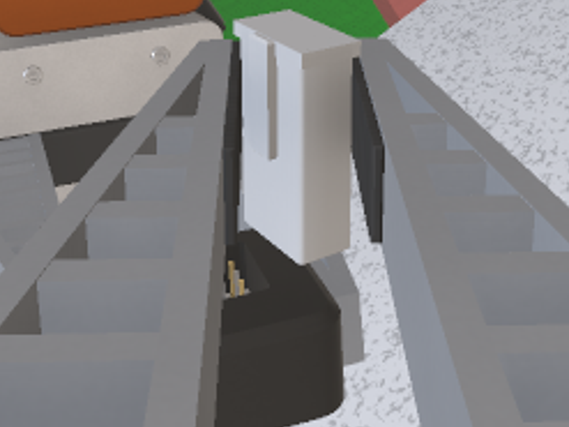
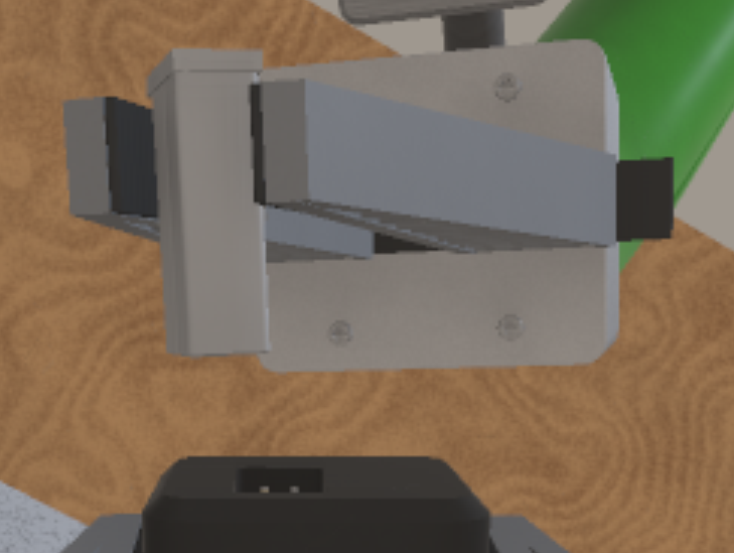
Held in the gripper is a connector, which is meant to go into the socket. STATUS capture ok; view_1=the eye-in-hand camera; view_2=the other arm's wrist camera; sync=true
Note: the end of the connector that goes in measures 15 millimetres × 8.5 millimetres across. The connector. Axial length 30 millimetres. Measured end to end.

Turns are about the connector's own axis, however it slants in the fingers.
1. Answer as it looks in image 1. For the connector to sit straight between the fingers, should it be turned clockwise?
Yes
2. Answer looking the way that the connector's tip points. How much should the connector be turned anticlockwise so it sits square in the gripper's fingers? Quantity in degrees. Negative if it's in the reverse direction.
-32
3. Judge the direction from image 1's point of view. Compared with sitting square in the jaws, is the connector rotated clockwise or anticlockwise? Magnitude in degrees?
Anticlockwise, 32 deg
